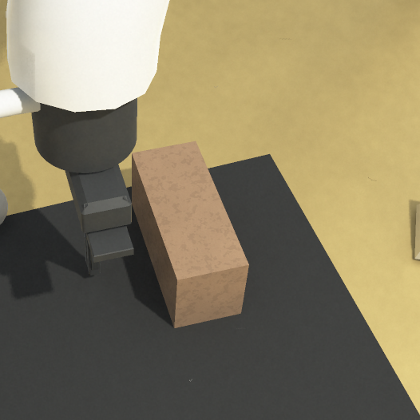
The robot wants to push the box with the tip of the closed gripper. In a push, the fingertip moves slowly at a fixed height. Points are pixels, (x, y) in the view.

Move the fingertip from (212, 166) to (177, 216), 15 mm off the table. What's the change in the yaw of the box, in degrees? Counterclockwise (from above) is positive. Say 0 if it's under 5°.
19
